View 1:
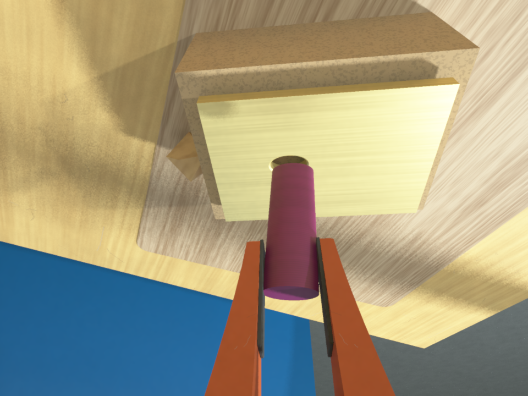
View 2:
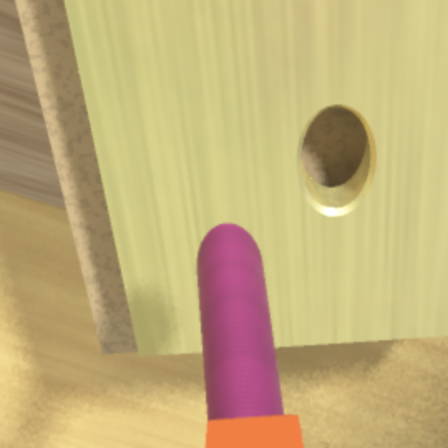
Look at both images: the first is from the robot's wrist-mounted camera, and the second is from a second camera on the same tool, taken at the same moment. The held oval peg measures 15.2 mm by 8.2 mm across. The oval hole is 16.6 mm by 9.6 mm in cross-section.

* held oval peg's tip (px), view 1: [292, 171]
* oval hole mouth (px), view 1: [288, 165]
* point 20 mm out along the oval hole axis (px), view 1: [290, 195]
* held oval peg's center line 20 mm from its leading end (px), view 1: [291, 212]
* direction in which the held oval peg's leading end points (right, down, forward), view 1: [0.07, -0.73, 0.68]
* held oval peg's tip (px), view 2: [230, 270]
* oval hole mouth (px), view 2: [336, 162]
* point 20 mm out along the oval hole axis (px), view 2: [350, 253]
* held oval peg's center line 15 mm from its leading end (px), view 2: [239, 361]
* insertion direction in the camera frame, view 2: [0.03, -0.69, 0.72]
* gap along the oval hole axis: 23.0 mm
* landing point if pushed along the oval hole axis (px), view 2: [228, 165]
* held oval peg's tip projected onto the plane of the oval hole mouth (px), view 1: [290, 137]

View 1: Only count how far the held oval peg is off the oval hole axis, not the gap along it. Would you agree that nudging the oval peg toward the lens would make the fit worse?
Yes

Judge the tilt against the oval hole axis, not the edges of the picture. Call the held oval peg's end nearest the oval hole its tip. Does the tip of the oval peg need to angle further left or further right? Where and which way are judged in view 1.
Further left

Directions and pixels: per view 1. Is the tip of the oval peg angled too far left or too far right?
Too far right

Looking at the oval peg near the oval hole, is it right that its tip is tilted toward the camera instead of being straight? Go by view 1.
Yes

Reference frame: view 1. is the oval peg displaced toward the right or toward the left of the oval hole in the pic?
toward the right

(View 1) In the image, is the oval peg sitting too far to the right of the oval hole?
Yes

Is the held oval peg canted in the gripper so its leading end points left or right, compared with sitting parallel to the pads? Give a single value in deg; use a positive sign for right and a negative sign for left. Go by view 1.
+3
